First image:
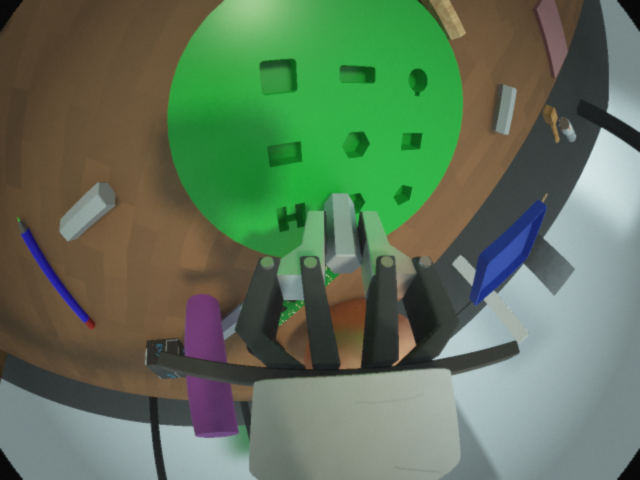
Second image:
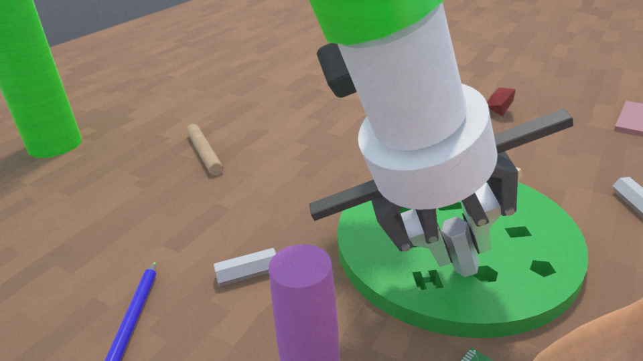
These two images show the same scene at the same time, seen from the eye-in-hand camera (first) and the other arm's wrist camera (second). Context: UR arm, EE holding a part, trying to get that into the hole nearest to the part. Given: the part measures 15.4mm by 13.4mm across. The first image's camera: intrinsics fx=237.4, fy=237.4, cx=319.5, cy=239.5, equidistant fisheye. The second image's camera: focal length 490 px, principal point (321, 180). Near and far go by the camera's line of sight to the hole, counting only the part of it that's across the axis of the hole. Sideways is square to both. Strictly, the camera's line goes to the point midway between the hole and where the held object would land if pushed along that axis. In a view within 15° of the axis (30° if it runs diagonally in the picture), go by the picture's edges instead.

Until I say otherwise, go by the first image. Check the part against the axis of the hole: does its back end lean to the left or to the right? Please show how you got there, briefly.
Tip at (339, 202)
30 mm back along its center line: (342, 246)
If it were straight, that would be at (365, 236)
The difference has a component of 24.1 px to the left
At about 2.27 px/mm, that's 24.1 / 2.27 = 10.6 mm
Its back end leans asin(10.6 / 30) = 21° that way, so its tip points to the right
=> Left
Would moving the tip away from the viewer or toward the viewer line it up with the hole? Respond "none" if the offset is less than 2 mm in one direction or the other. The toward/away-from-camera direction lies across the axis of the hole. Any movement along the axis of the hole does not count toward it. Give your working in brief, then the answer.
The first image: tip at (339, 202), hole at (353, 204)
The second image: tip at (467, 267), hole at (485, 273)
Let g be the gap along the axis, d the offset away from the first image's camera, and s the offset to the right in the first image
s ≈ -5.2 mm
In the first image it looks -5.6 mm out along the axis: 0.66 g + 0.75 d + 0.02 s = -5.6
In the second image it looks 1.7 mm out along the axis: 0.74 g - 0.31 d + 0.6 s = 1.7
Solving: g = 2.5 mm, d = -9.5 mm
=> Away
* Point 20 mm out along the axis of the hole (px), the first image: (370, 224)
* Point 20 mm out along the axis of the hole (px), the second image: (489, 248)
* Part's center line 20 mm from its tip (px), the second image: (460, 247)
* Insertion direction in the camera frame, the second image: [0.05, 0.84, 0.55]
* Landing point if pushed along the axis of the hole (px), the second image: (466, 270)
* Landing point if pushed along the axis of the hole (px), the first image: (337, 200)
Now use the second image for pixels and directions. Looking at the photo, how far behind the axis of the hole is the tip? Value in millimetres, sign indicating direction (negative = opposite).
0.0
